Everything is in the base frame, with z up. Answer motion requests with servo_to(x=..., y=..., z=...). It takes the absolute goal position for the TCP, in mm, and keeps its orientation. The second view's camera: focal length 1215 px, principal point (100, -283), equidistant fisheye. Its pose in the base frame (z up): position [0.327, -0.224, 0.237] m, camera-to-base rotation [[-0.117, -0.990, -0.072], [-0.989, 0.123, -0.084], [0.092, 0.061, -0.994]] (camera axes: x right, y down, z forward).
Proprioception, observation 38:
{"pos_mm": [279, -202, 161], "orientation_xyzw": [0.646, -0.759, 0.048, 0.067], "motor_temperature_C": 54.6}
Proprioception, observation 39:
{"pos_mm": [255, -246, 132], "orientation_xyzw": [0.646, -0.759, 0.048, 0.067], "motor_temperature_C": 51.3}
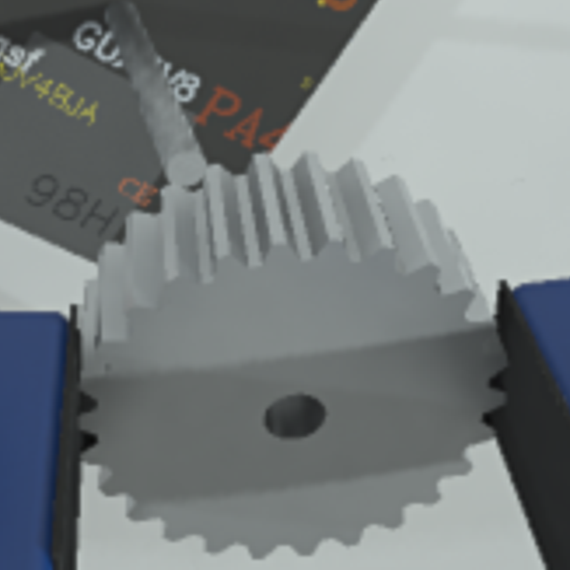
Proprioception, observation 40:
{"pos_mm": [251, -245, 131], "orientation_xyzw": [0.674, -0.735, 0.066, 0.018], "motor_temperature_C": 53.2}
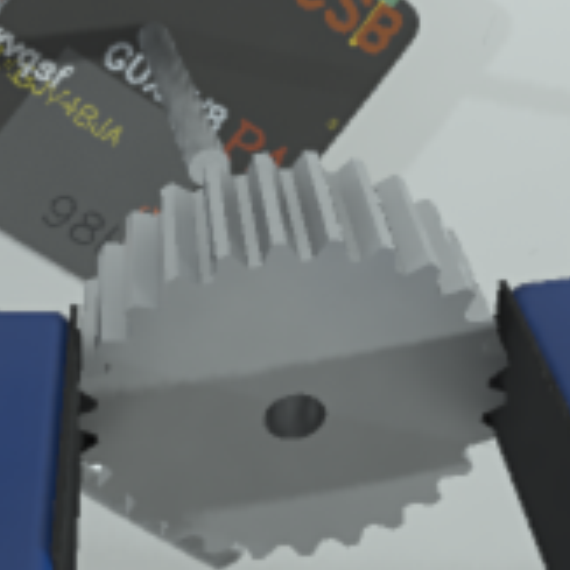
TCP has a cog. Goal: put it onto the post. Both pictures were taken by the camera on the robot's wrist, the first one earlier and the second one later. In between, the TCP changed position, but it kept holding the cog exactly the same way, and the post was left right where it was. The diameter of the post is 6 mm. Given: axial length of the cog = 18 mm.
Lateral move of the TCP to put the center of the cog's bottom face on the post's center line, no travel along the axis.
servo_to(x=250, y=-245, z=131)

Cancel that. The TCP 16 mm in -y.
servo_to(x=251, y=-261, z=131)

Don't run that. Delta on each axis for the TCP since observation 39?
[-4, 1, -1]
